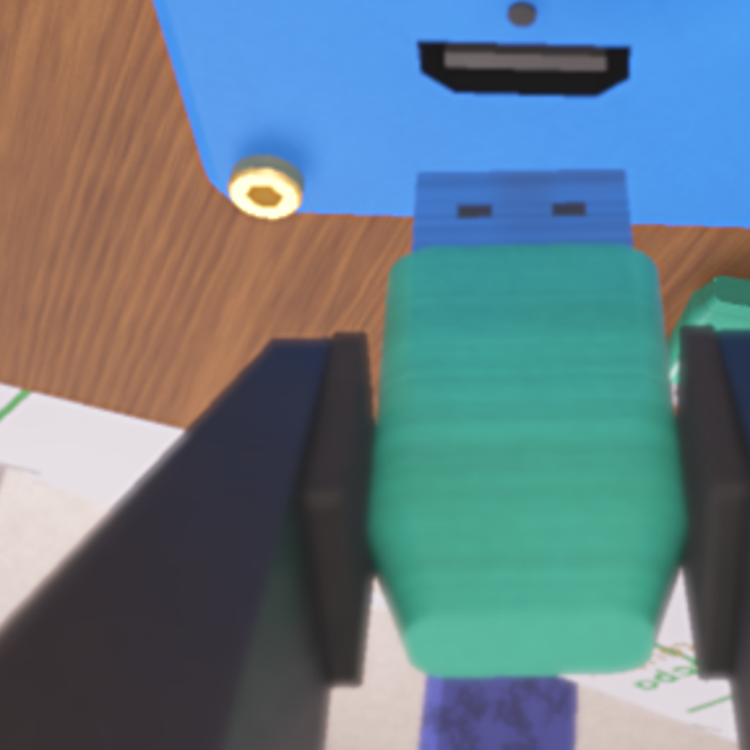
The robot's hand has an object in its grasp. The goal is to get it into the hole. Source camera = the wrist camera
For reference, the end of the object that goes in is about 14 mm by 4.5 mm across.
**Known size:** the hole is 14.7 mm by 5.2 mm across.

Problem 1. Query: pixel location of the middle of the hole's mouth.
(524, 69)
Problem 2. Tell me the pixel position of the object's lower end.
(521, 193)
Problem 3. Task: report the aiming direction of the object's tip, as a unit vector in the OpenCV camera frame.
[-0.02, -0.68, 0.74]
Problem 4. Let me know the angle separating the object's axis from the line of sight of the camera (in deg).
41 deg
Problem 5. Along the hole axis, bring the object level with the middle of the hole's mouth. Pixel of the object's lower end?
(528, 109)
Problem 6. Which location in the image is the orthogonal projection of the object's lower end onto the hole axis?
(516, 154)
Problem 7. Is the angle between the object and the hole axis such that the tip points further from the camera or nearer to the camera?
further
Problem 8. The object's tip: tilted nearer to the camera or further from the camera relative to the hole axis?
further
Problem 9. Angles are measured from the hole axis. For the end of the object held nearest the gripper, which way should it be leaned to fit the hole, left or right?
left
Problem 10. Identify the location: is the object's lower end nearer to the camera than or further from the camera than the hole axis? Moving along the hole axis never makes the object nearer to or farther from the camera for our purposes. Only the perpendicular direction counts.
further
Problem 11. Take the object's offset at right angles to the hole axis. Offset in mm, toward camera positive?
-4.0 mm
